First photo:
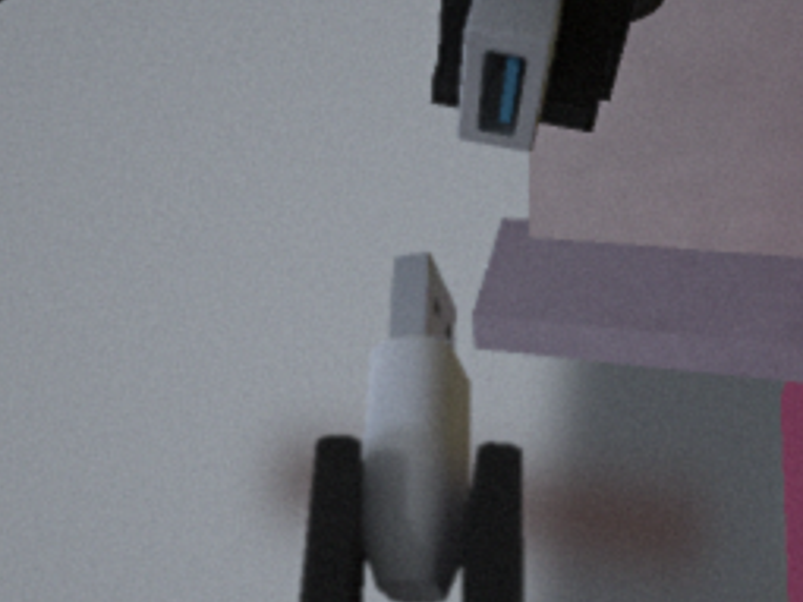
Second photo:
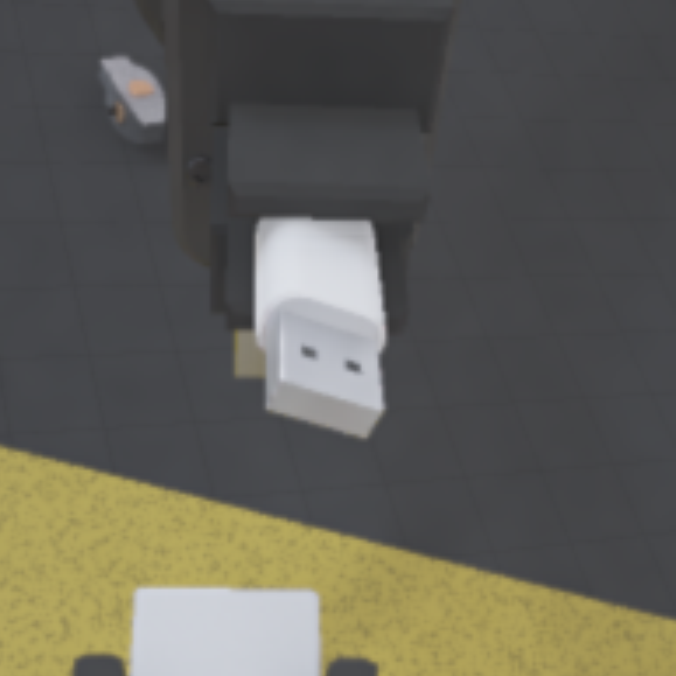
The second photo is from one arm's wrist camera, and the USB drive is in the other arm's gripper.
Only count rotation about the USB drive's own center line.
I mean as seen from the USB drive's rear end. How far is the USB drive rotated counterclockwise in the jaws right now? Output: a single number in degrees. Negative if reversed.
18
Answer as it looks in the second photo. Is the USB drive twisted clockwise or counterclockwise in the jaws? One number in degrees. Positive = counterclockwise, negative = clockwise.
-18
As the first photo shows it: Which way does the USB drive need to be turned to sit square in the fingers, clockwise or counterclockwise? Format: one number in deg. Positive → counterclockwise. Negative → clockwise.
-18
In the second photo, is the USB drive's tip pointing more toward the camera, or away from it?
Toward
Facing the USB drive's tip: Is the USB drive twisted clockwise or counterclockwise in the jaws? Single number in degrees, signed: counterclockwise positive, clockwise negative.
-18
